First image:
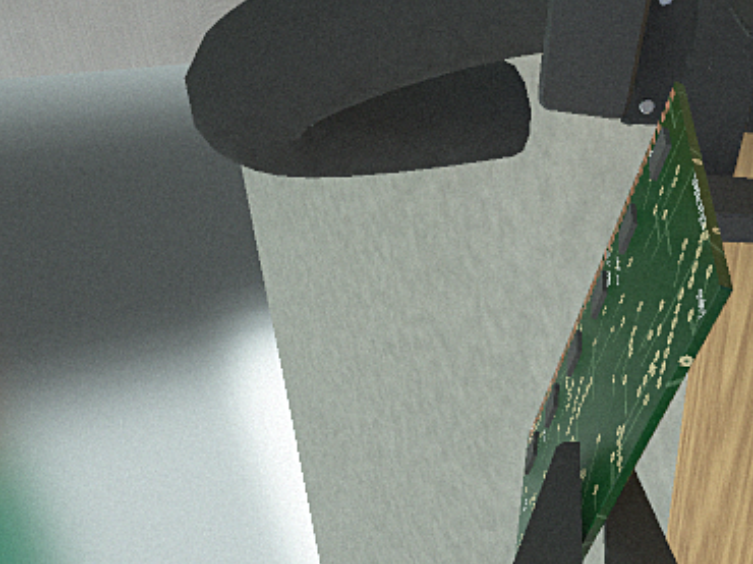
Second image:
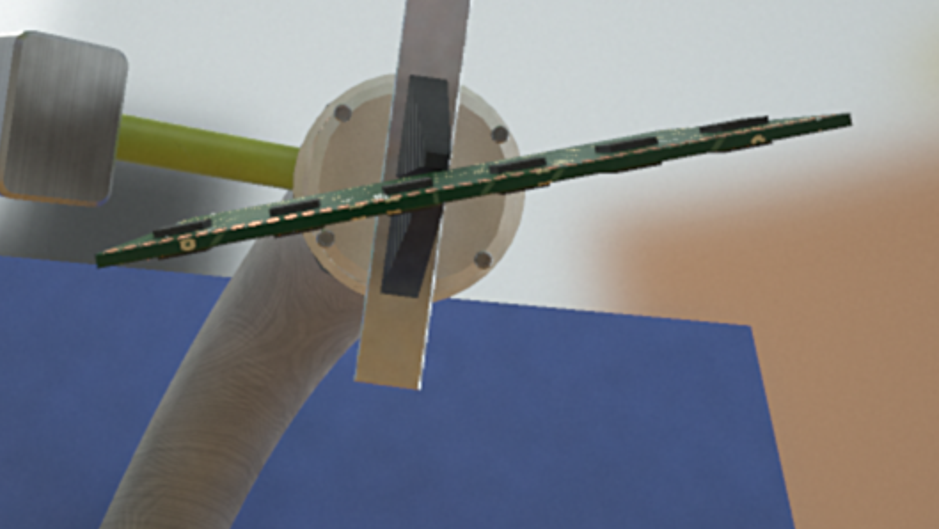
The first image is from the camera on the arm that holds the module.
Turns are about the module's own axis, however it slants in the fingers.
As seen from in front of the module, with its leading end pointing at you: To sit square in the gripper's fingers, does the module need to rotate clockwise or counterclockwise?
clockwise
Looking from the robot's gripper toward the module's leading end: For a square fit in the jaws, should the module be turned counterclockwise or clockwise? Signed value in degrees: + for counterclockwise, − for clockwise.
+18
